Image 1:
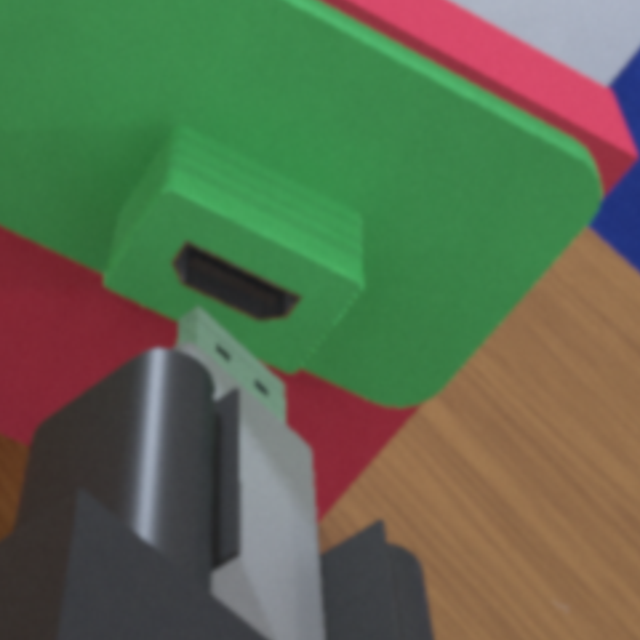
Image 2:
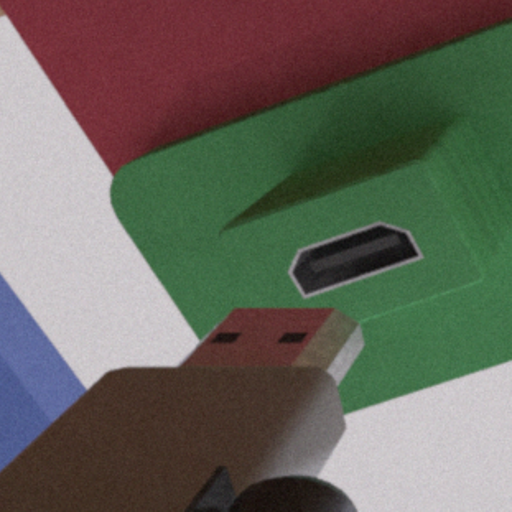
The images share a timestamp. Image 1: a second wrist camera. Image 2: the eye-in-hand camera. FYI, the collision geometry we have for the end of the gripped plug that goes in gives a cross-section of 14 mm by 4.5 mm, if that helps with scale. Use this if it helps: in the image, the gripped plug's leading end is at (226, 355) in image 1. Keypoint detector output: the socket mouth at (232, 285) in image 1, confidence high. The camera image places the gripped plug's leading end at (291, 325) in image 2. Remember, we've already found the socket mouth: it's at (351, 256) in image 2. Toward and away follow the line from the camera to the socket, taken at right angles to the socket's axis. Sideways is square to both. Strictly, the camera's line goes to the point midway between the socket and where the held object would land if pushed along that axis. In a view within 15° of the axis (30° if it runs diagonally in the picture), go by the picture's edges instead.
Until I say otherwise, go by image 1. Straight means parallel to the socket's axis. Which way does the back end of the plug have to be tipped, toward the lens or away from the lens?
Away from the lens

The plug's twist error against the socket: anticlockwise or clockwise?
The twist error is clockwise.

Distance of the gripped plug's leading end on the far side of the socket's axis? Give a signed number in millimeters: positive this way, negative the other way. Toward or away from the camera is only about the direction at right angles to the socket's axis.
0

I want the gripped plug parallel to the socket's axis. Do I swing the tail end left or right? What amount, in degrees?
left, 3°

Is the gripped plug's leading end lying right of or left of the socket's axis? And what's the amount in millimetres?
0 mm
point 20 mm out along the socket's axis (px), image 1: (221, 407)
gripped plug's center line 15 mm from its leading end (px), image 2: (180, 459)
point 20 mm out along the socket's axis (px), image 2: (238, 385)
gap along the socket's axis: 12 mm
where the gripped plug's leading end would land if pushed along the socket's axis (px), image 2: (351, 256)
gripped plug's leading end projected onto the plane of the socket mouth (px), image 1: (232, 286)
